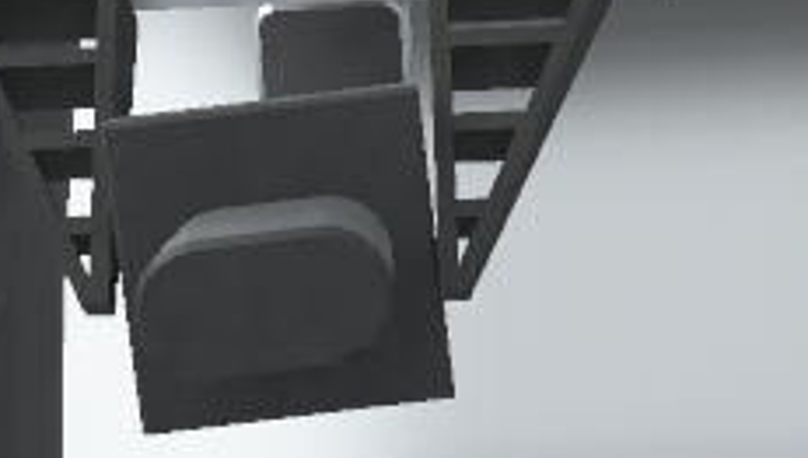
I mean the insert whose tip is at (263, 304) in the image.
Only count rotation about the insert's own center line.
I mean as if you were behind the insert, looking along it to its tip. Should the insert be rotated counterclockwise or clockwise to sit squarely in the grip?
Counterclockwise
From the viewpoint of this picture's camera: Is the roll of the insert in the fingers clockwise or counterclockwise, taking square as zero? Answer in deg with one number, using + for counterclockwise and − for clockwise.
+4.2
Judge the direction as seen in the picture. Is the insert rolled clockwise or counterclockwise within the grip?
Counterclockwise
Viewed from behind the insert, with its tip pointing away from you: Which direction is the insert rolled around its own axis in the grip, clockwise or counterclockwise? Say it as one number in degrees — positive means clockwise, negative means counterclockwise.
+4.2
